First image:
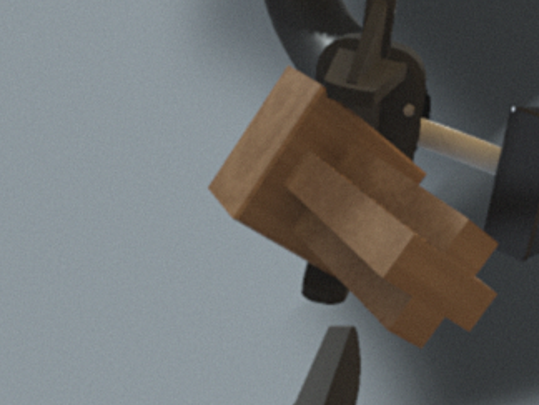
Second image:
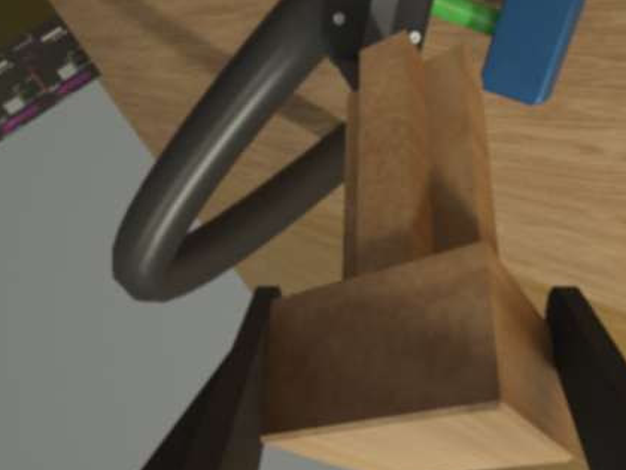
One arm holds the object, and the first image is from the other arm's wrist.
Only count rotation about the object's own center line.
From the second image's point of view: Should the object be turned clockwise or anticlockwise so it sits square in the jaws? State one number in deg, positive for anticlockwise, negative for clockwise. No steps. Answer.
-29.6
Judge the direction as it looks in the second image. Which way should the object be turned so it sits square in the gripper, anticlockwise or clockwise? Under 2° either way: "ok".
Clockwise
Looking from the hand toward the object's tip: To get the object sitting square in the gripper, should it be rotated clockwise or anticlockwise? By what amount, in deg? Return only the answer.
29.6° clockwise
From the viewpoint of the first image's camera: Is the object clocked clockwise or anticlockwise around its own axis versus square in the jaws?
Clockwise
